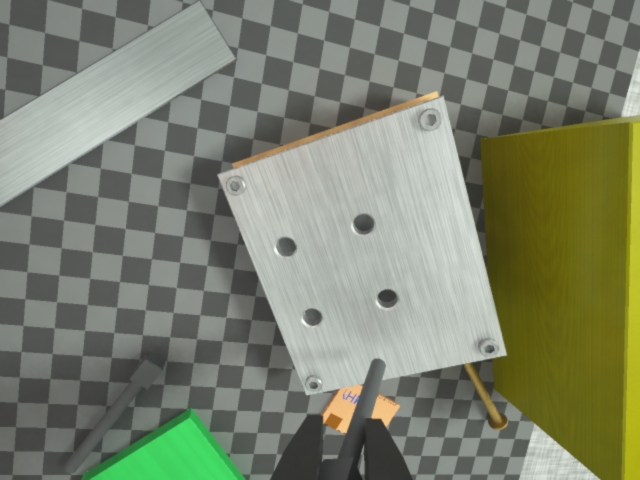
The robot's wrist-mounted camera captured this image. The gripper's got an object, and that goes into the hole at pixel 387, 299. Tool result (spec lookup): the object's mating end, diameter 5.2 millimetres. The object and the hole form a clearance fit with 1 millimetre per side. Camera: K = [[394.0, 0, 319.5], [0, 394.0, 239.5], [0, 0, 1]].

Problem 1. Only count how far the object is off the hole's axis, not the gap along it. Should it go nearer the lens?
Yes

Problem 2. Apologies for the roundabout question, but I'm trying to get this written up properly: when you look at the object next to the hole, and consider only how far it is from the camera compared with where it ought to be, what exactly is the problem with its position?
It's too far from the camera

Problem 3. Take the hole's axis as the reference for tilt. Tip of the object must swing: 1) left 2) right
1

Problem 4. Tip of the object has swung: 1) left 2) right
2

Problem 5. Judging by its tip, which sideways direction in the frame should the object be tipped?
Left

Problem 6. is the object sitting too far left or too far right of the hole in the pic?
too far left

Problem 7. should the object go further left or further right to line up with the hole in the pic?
further right

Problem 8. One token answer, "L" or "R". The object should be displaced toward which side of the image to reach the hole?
R
